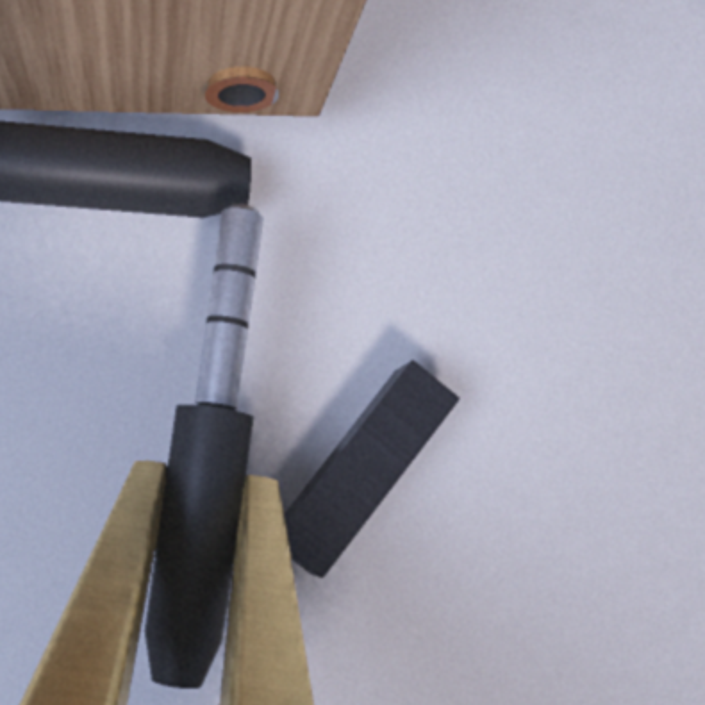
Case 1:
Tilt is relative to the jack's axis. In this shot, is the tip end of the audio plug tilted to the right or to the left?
It's tilted to the right.
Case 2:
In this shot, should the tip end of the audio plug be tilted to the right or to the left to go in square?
It should be tilted to the left.
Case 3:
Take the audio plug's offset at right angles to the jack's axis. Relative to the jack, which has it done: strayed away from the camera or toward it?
away
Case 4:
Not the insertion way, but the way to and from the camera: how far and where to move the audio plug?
2 mm closer to the camera
